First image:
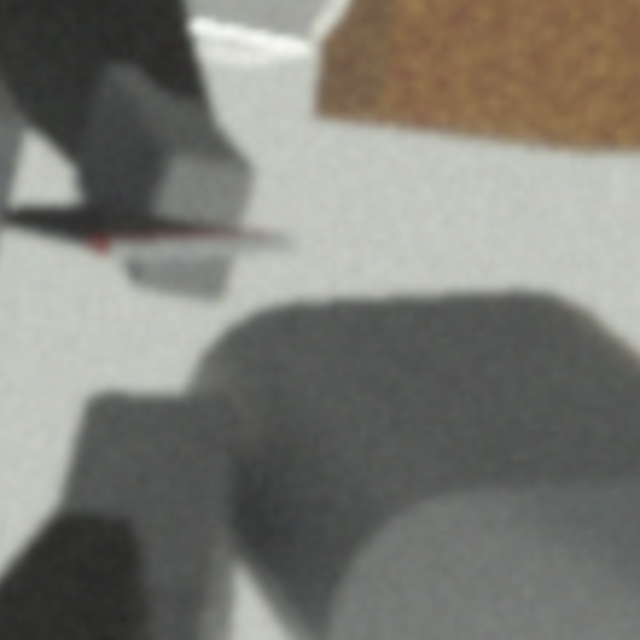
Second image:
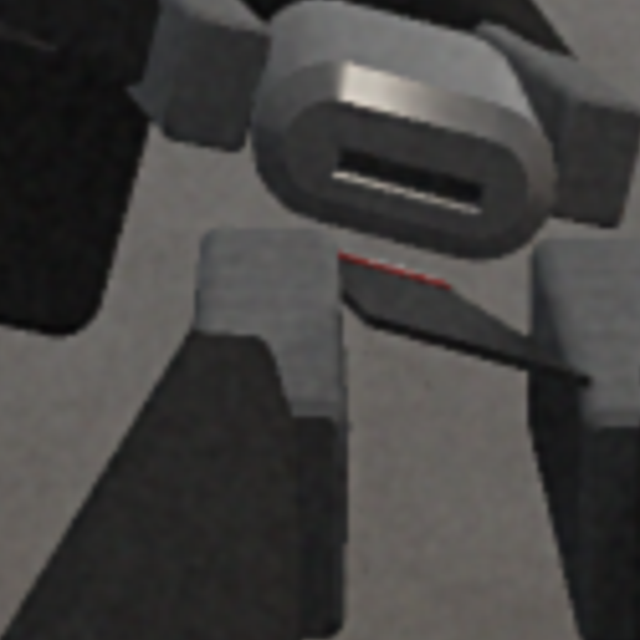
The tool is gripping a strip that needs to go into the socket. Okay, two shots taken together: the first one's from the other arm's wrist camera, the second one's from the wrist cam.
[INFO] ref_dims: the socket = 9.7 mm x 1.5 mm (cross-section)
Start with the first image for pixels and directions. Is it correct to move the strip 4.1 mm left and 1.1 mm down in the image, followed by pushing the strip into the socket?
Not yet. That move goes the wrong way. Tilt the strip's rear end 11.7° up in the image, pivoting on its tip. Shift the strip 4.1 mm right and 1.1 mm down in the image. Then guide it straight in.
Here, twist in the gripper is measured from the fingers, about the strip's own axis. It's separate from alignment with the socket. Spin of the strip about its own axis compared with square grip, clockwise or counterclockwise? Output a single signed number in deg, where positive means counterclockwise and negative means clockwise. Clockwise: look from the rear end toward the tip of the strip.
-13.6
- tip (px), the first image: (212, 249)
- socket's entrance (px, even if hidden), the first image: (405, 388)
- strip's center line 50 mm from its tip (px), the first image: (40, 213)
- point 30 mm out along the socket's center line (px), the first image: (250, 223)
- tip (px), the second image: (359, 262)
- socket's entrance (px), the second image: (410, 179)
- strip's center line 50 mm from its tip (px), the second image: (454, 332)
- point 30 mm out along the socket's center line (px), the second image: (441, 304)
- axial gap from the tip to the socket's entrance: 21.3 mm
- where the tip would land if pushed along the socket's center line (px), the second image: (347, 178)
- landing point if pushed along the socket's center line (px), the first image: (317, 370)
